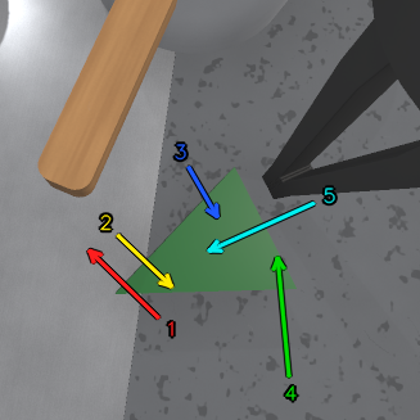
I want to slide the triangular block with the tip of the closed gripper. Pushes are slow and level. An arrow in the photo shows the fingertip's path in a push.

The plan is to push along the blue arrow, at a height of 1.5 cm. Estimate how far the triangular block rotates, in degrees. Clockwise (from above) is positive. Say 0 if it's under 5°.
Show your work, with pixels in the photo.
The push goes from (188, 167) to (217, 216).
In the photo, it goes mostly down.
The center of mass is at (209, 250).
The push's line passes right of the center of mass.
Pushing down, right of the center of mass, turns it clockwise.
Answer: 24
